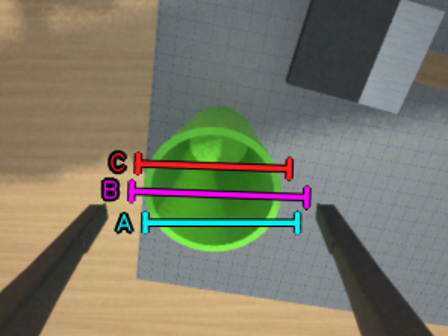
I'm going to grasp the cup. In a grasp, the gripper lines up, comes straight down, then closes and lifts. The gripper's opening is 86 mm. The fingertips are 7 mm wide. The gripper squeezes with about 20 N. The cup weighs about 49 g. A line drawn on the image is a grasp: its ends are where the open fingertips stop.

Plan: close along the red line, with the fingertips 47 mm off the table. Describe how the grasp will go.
It's held firmly, and lifts cleanly.
